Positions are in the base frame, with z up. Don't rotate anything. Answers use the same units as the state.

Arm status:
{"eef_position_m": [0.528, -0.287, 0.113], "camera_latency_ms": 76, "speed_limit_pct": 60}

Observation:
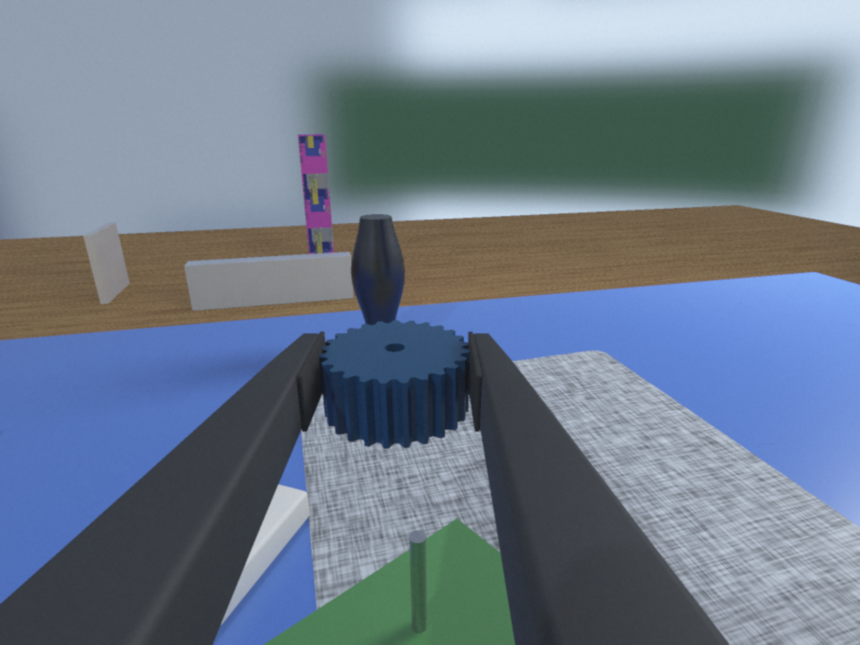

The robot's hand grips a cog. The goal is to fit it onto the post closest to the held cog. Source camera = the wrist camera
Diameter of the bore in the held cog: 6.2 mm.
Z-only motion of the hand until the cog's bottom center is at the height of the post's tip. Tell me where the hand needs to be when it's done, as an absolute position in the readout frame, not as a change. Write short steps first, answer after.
Now at [0.528, -0.287, 0.113]
Move by [0.000, 0.000, -0.051]
x: 0.528 + 0.000 = 0.528
y: -0.287 + 0.000 = -0.287
z: 0.113 - 0.051 = 0.062
=> [0.528, -0.287, 0.062]

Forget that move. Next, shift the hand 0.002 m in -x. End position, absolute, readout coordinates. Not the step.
[0.526, -0.287, 0.113]
